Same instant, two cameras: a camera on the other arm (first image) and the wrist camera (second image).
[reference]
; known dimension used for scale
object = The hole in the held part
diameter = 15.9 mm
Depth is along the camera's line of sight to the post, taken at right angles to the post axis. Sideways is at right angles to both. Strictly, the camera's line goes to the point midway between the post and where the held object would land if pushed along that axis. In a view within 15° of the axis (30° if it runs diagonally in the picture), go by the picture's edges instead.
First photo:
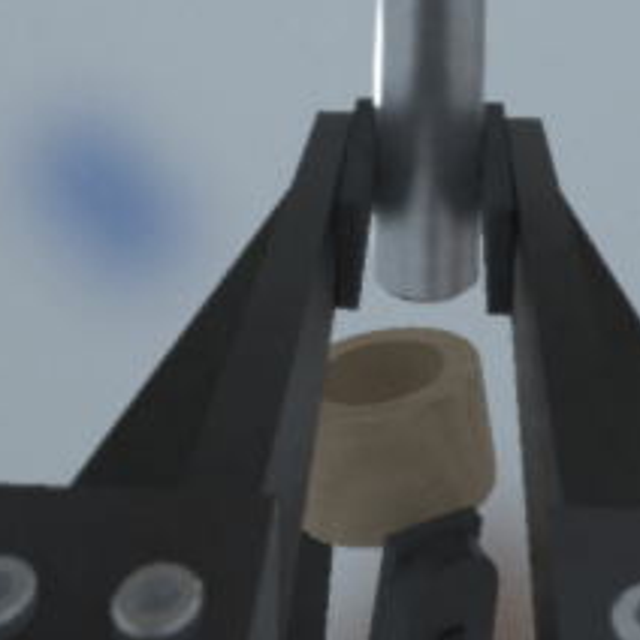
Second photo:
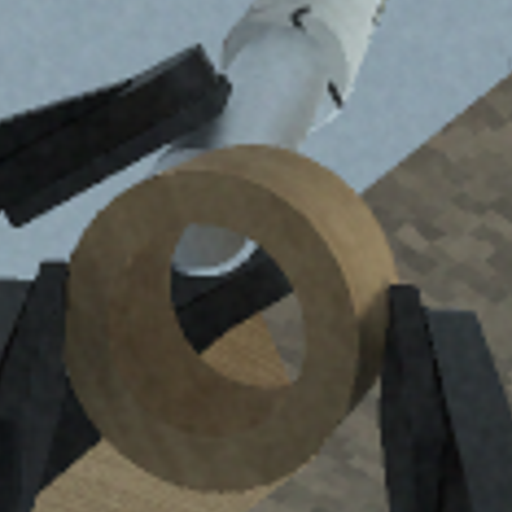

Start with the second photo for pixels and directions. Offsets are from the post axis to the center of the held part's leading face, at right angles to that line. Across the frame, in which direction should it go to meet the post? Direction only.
left

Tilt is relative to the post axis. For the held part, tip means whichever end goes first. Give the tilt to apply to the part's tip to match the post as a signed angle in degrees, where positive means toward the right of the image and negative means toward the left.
-12°

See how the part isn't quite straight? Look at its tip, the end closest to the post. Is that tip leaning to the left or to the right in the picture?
Right

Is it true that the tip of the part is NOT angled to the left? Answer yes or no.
yes
